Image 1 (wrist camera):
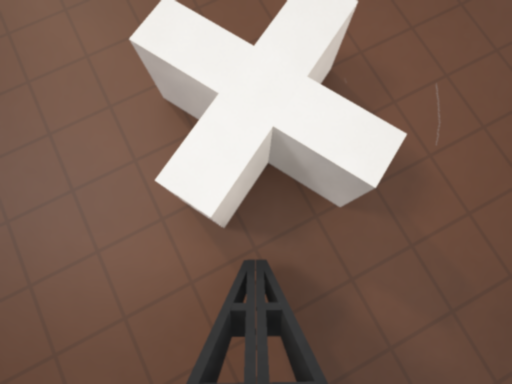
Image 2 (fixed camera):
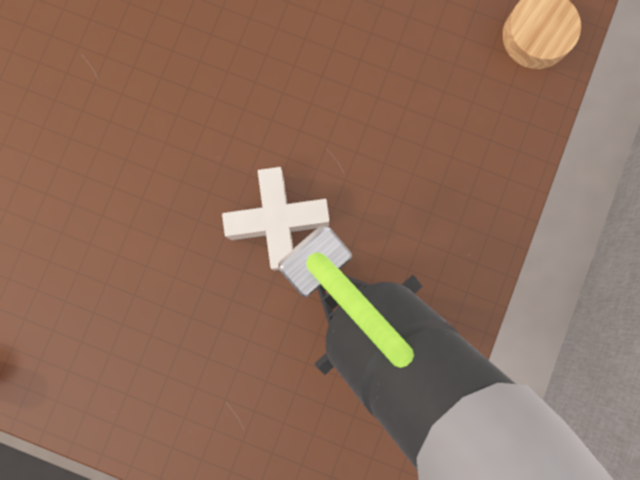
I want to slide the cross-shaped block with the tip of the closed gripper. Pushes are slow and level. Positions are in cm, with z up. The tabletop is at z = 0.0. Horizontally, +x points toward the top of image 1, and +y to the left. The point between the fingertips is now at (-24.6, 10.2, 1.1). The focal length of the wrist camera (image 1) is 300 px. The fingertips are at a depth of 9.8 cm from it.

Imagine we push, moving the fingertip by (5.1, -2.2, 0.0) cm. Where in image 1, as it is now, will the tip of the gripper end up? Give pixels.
(316, 122)

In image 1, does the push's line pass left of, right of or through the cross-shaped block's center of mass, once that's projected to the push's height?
Right of it

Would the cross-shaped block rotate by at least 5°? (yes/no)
yes

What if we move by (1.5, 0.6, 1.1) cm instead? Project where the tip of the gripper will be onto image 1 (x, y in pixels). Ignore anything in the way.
(236, 218)

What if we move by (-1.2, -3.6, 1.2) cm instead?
(383, 313)
